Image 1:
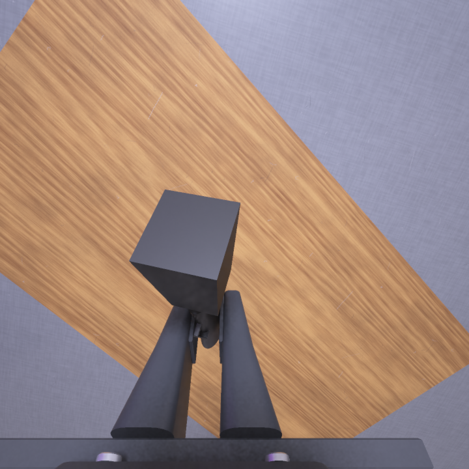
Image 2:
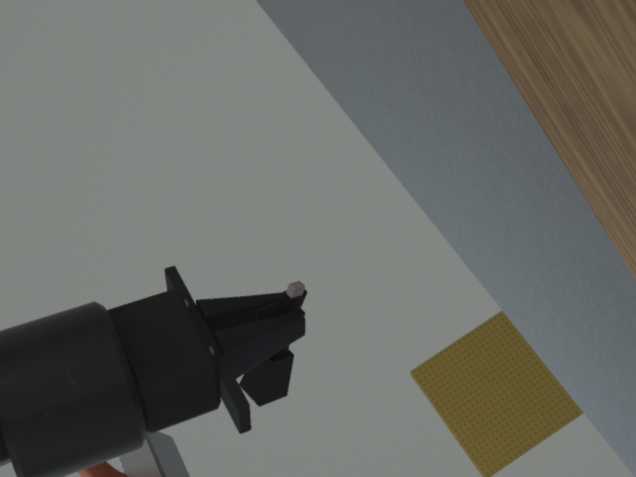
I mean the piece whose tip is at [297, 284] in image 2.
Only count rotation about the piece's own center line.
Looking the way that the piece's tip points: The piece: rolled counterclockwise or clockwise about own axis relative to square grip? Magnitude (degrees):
14 degrees clockwise

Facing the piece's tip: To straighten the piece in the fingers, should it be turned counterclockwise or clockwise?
clockwise

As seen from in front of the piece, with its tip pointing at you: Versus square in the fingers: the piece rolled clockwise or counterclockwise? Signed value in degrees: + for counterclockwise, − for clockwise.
14

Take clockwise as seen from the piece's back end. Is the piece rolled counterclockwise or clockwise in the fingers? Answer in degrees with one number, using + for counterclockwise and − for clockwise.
-14
